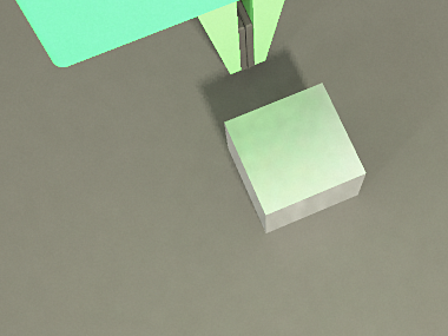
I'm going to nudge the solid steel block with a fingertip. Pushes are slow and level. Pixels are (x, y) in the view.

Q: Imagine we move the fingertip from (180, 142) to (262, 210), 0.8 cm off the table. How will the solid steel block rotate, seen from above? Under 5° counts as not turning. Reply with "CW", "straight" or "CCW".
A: CCW
